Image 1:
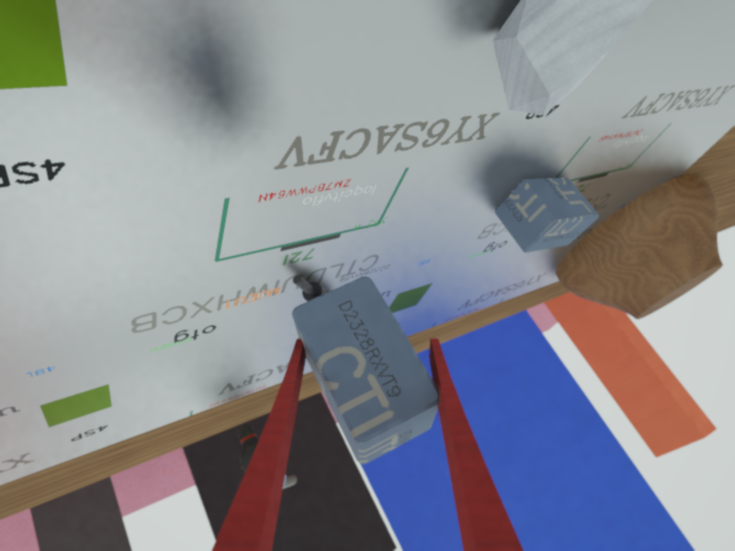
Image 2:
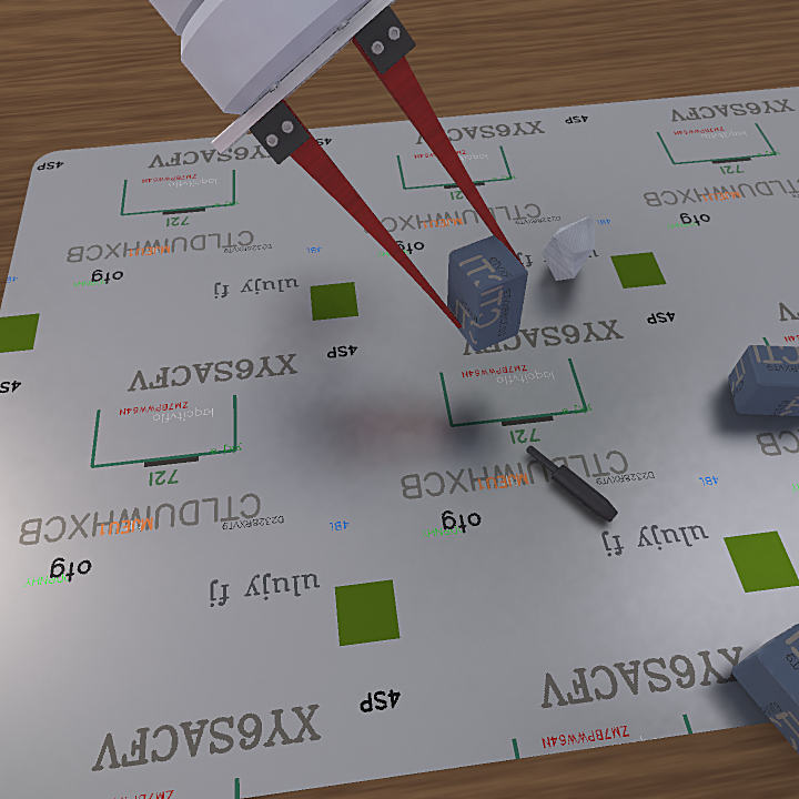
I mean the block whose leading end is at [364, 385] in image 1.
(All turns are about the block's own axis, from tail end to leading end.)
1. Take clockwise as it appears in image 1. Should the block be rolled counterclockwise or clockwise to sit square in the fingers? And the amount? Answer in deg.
Clockwise, 28°
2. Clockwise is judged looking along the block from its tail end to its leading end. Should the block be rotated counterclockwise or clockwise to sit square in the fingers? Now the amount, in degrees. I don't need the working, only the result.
Clockwise, 28°
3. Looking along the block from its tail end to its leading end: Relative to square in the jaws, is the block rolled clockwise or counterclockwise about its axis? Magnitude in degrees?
Counterclockwise, 28°
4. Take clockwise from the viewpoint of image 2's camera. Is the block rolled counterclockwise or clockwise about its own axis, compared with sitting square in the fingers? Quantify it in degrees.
Clockwise, 28°
